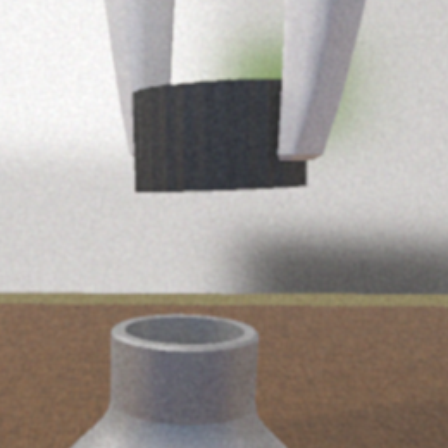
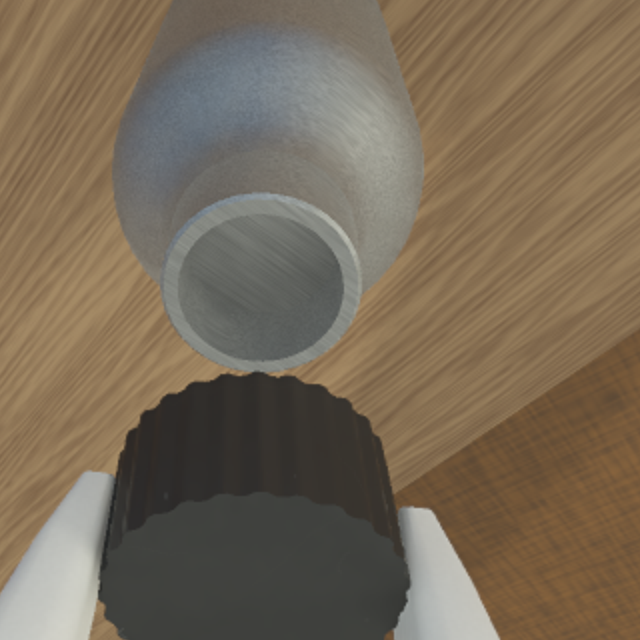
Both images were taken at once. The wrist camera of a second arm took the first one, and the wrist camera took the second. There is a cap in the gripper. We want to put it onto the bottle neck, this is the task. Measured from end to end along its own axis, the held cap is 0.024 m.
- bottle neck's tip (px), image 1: (184, 329)
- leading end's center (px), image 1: (219, 189)
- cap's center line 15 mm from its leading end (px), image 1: (219, 126)
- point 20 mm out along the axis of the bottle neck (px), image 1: (186, 248)
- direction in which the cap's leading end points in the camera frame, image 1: [0.04, 0.98, 0.20]
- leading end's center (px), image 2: (251, 480)
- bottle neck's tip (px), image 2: (260, 293)
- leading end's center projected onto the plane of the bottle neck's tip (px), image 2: (257, 356)
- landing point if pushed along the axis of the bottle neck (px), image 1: (215, 320)
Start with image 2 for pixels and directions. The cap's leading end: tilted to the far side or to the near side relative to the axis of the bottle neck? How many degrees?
1° to the far side
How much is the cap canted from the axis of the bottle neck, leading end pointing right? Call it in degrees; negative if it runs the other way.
-3
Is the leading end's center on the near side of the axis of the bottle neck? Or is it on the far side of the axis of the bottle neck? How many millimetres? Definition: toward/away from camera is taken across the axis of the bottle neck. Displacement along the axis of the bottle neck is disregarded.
14 mm to the far side
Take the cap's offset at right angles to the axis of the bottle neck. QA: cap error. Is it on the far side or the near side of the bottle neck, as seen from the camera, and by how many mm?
Far side, 14 mm
